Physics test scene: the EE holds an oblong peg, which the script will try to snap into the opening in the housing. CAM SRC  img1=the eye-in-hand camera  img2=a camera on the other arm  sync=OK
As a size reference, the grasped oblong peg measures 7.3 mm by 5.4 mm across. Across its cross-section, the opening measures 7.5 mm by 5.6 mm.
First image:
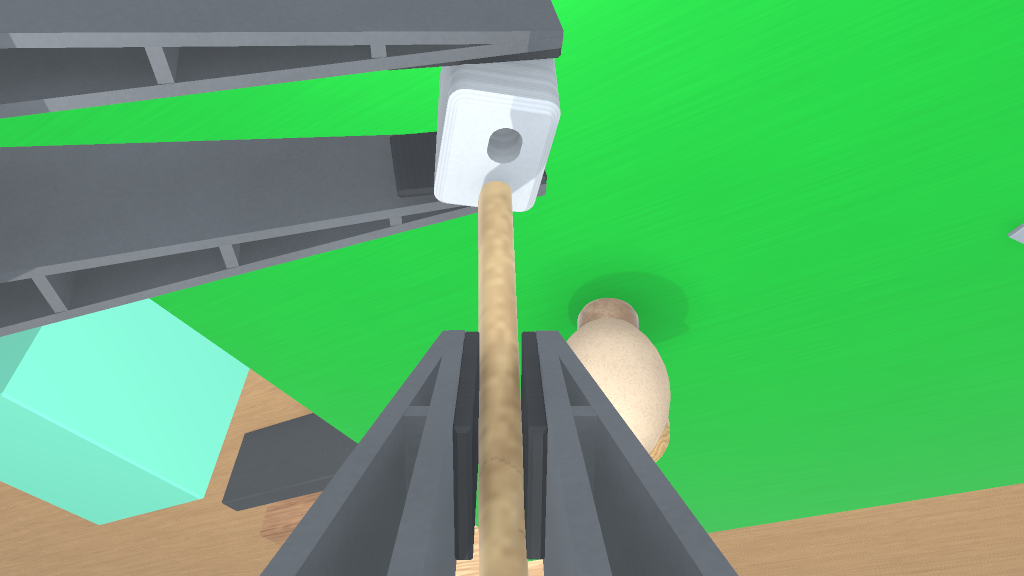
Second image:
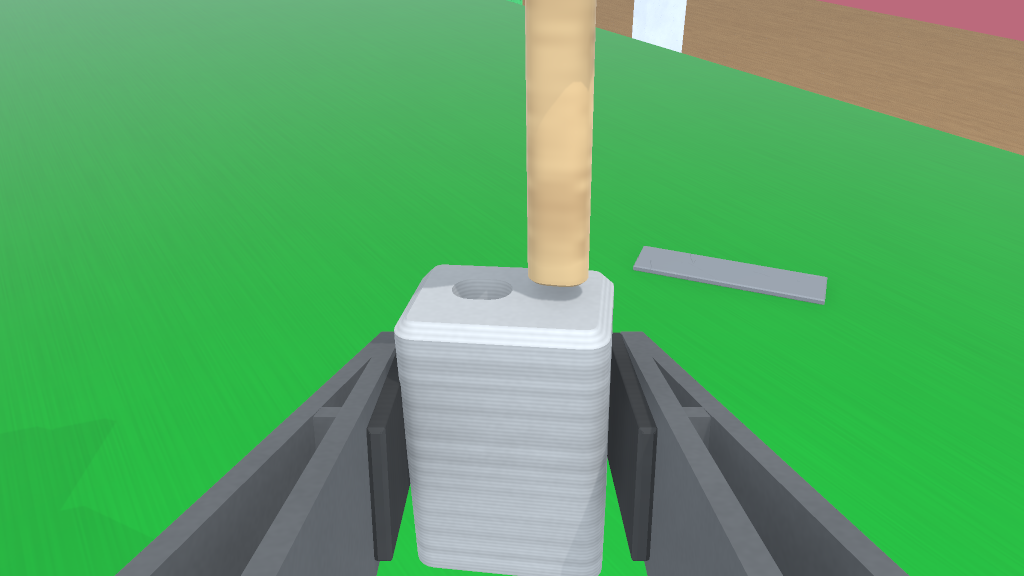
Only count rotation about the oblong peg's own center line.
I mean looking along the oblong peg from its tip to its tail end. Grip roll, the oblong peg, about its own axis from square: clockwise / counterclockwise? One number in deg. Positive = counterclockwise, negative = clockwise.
15
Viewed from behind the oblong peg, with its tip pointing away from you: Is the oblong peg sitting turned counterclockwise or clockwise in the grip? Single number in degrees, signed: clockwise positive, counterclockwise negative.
15
